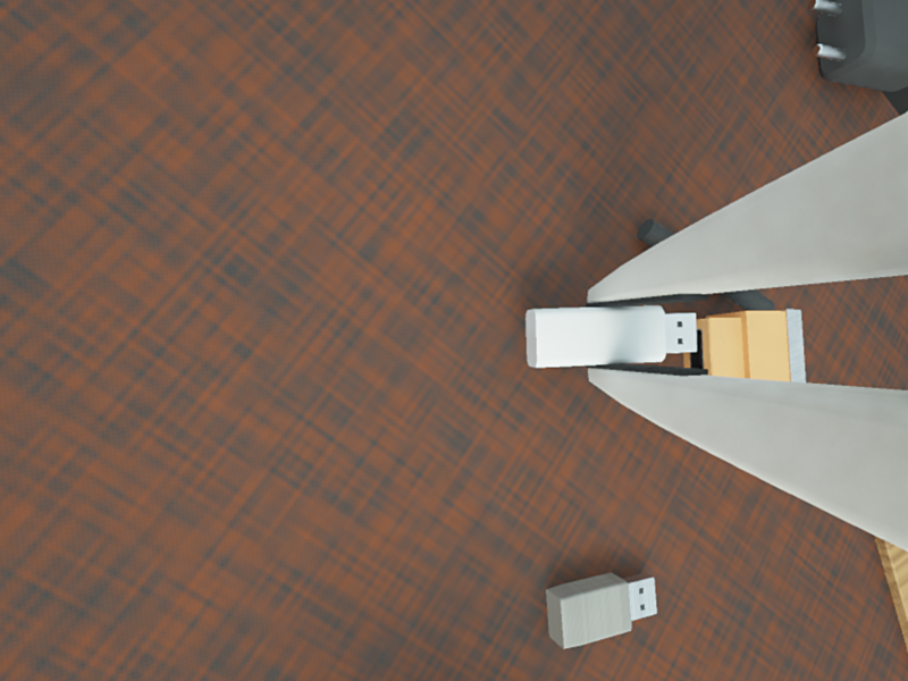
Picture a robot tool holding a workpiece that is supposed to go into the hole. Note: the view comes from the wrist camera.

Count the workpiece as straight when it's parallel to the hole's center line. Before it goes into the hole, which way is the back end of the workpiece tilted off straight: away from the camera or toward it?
The back end is tilted 10° away from the camera.
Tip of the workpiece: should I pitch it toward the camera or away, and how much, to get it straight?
Away, 10°
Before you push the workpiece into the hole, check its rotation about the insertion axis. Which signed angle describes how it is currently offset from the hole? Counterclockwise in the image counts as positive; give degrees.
-4°
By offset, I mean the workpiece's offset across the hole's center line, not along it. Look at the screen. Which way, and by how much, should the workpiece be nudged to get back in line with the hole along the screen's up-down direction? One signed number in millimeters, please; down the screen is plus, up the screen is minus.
+6 mm
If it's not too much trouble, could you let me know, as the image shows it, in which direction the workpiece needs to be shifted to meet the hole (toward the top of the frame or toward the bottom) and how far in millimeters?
Toward the bottom of the frame, 6 mm
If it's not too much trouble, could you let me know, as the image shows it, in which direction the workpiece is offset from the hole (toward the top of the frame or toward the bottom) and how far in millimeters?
Toward the top of the frame, 6 mm
